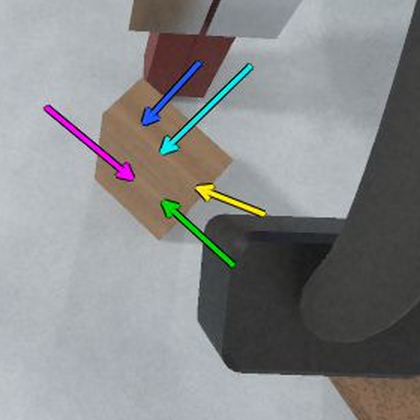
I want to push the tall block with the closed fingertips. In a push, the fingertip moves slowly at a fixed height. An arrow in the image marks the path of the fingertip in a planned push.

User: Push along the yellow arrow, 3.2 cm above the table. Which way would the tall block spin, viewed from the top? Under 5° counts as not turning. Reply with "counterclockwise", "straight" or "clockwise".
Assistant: straight
